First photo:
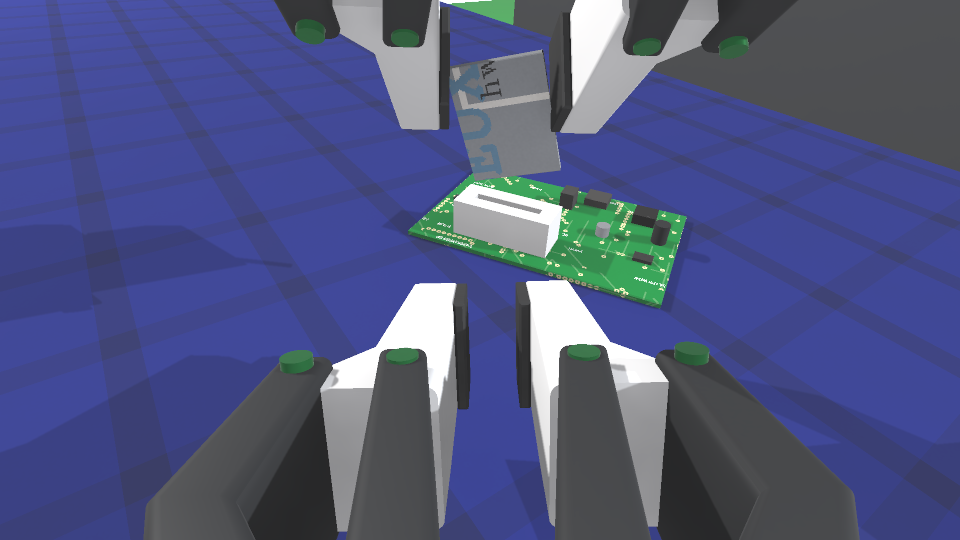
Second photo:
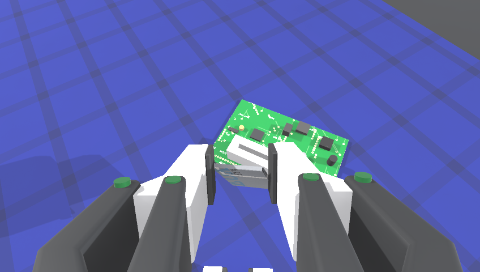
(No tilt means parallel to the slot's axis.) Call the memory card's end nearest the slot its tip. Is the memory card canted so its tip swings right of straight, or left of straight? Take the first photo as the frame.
Right
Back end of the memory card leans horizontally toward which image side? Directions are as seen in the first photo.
Left
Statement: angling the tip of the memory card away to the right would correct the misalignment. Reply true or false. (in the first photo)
false
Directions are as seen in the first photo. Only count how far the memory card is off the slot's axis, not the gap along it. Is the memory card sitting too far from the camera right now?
No
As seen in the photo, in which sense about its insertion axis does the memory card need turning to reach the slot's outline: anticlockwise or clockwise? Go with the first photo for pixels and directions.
clockwise
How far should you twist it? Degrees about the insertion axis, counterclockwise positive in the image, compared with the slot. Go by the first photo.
-16
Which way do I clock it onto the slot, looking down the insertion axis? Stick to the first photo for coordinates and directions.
Clockwise
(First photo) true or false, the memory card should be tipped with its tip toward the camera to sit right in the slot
true
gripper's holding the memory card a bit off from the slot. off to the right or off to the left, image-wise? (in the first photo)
to the right
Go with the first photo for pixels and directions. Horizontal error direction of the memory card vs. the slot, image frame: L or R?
R
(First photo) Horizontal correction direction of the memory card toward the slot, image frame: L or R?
L
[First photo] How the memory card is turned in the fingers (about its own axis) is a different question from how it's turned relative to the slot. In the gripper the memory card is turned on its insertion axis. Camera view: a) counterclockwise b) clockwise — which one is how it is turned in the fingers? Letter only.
b
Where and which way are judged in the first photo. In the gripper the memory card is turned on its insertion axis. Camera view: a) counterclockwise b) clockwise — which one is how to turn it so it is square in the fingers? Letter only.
a
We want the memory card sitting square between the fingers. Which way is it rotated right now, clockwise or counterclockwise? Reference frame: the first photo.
Right now it's rotated clockwise, by 11°.
